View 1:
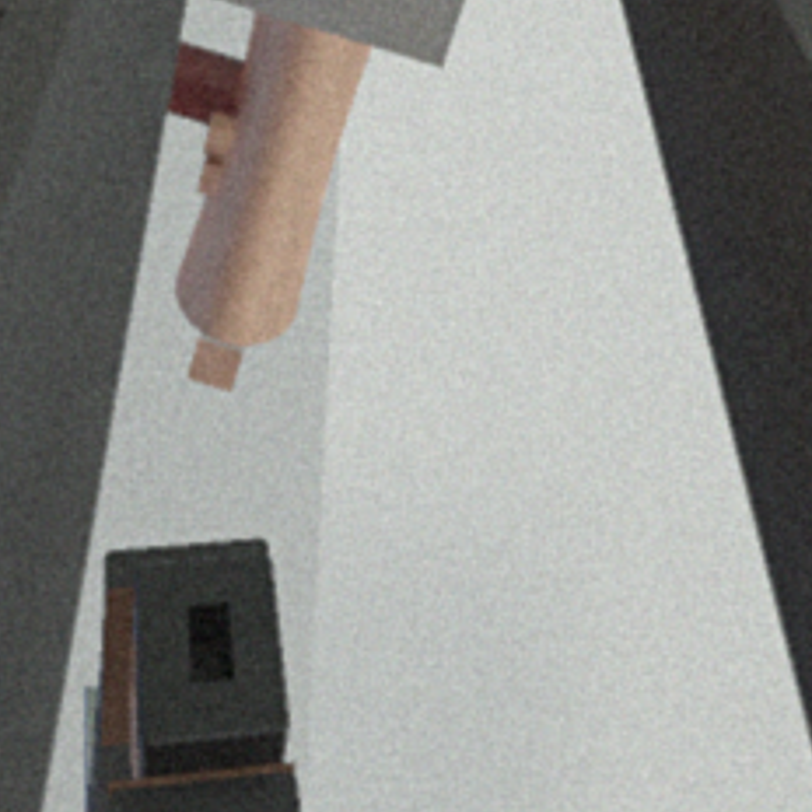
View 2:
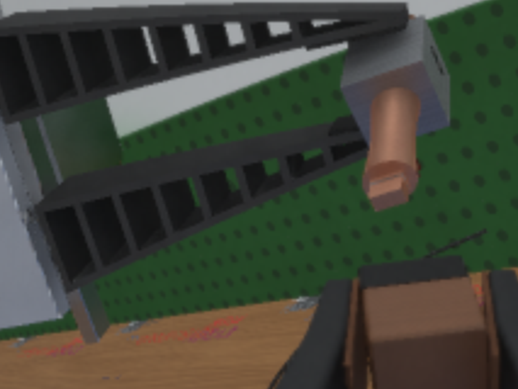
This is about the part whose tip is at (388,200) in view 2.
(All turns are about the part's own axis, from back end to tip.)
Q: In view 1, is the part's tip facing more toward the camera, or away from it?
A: away
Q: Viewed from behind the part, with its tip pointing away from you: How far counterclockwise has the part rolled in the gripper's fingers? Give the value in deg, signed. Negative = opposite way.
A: -8.2
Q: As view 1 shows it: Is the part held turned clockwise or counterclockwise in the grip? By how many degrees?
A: clockwise, 8.2°
